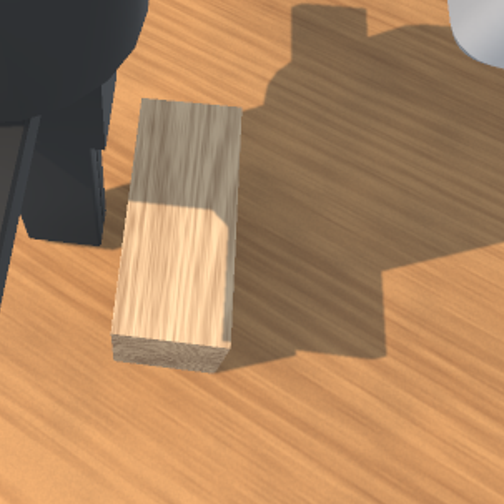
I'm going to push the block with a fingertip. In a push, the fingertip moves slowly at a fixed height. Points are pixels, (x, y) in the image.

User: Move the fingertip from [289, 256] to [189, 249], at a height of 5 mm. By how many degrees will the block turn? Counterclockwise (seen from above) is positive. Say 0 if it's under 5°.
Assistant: 0
